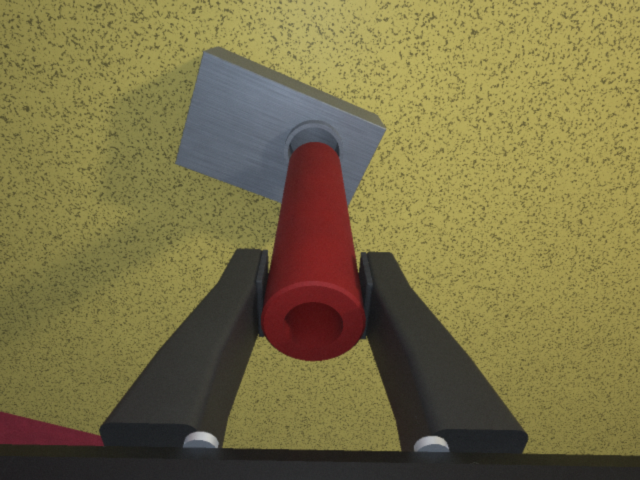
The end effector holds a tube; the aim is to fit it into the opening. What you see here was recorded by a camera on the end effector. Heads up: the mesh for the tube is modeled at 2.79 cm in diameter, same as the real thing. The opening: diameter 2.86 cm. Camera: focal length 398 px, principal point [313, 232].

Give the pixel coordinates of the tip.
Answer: [314, 167]

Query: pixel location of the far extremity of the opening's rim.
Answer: [313, 177]

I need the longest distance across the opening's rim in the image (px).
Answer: 52 px

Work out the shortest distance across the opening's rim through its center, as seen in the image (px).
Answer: 50 px

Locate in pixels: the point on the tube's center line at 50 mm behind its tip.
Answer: [314, 208]

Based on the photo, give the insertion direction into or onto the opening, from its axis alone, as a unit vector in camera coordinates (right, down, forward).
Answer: [0.00, -0.48, 0.88]

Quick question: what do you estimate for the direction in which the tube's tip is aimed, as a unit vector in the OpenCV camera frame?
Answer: [0.01, -0.49, 0.87]

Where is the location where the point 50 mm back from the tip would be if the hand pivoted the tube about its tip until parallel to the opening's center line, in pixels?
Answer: [314, 207]

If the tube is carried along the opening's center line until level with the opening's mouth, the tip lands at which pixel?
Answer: [314, 160]

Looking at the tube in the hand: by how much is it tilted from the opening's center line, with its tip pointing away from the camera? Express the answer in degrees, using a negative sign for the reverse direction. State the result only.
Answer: -0.3

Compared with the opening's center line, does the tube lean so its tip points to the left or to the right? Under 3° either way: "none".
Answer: none

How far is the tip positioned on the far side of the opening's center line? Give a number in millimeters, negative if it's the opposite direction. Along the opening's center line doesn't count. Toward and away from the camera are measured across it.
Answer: 4.0

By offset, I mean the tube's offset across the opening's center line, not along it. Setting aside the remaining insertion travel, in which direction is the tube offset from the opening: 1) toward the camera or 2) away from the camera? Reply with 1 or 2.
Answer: 2
